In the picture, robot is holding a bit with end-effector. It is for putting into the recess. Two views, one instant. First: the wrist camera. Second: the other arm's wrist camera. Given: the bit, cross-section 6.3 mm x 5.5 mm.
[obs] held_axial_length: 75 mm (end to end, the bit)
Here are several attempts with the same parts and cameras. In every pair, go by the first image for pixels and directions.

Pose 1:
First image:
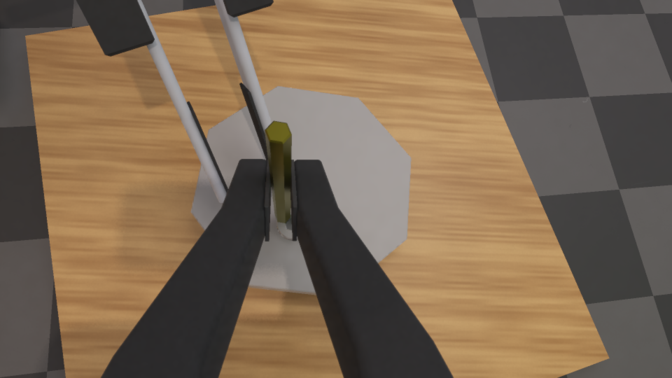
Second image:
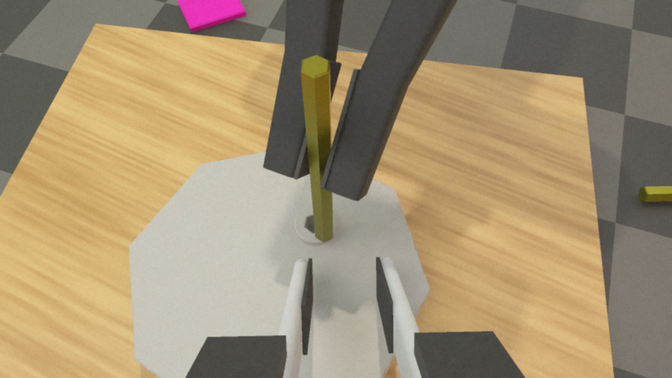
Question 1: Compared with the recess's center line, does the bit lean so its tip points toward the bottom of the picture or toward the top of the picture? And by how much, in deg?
1 degree down

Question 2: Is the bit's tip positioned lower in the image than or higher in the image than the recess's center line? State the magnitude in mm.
2.4 mm higher

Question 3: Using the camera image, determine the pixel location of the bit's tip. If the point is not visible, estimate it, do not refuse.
(282, 216)

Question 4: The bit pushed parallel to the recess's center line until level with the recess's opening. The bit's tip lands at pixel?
(282, 216)

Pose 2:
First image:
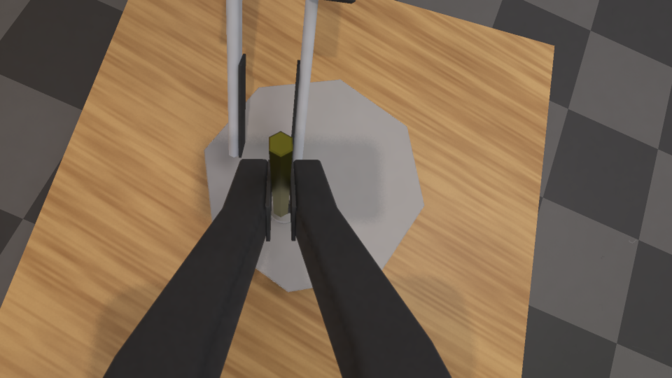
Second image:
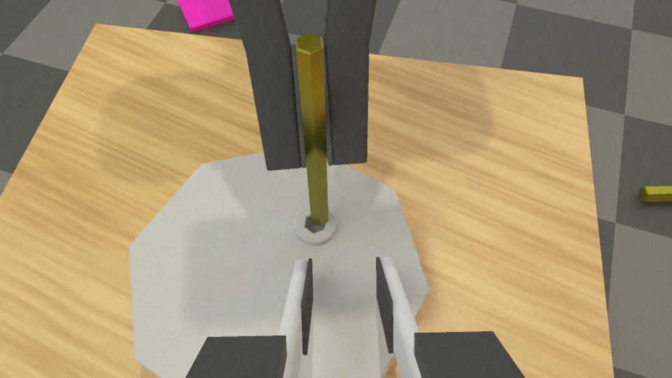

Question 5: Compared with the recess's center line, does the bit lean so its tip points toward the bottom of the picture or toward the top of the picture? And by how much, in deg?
0 degrees

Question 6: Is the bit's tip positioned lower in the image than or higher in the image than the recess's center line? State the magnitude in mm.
1.6 mm lower

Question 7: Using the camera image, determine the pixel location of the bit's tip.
(280, 209)

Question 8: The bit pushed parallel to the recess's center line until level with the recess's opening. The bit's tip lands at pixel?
(280, 209)
